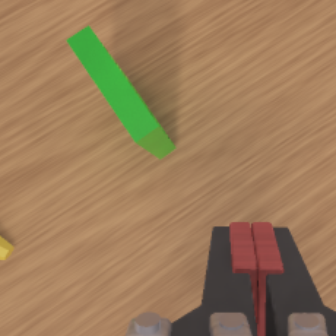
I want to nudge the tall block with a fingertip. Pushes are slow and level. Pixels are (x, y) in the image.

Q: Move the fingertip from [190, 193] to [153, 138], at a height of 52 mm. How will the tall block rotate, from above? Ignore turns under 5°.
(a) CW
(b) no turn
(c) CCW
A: b
